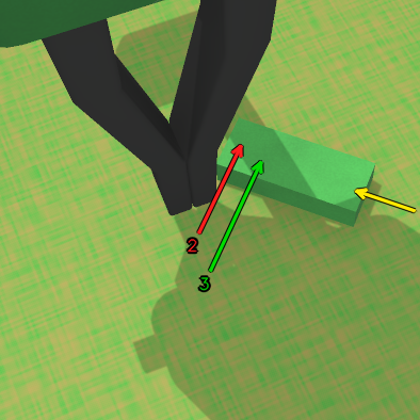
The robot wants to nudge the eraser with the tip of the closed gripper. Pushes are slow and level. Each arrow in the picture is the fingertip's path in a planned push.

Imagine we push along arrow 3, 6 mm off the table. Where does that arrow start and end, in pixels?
From (210, 270) to (260, 162)

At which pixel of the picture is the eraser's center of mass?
(295, 171)

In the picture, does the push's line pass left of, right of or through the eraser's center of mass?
Left of it

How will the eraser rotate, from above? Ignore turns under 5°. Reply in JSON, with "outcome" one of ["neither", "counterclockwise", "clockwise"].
{"outcome": "clockwise"}
